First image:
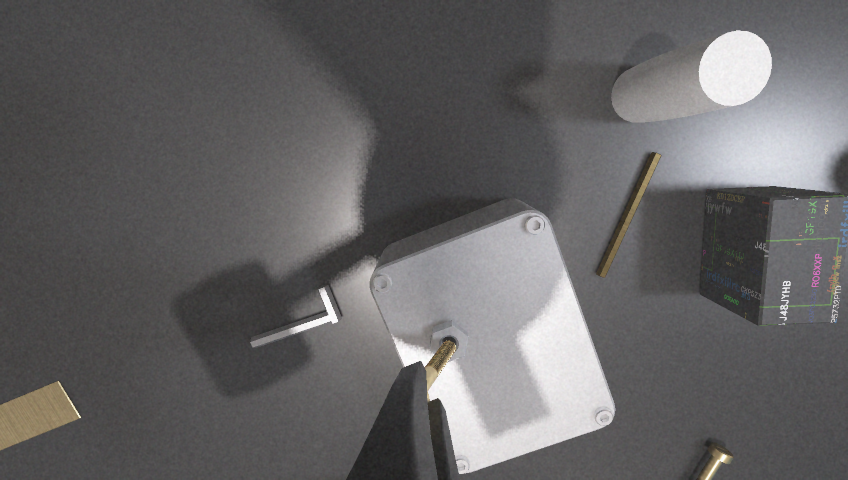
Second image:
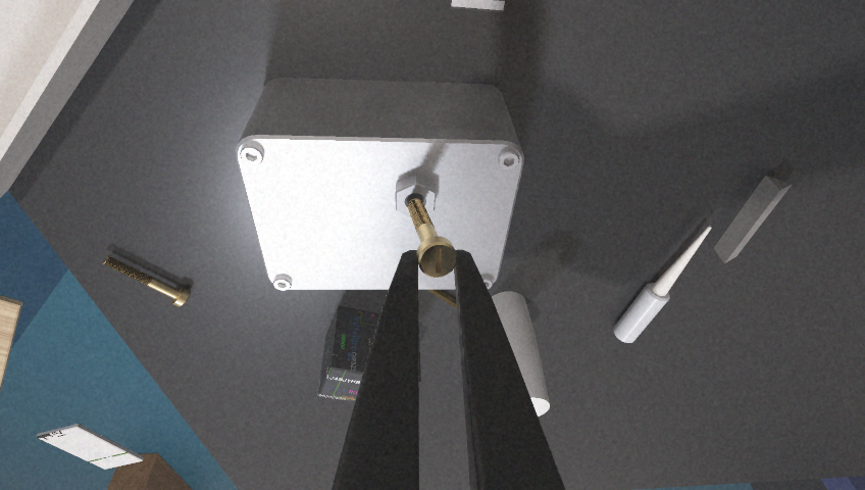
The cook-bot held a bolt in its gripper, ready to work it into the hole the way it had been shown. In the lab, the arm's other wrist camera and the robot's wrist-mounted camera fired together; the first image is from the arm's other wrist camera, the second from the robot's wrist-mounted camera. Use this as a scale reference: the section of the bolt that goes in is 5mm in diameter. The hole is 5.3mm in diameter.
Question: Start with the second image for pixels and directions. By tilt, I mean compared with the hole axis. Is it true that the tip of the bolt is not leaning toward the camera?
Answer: Yes
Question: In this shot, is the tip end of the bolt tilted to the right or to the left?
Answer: It's tilted to the left.
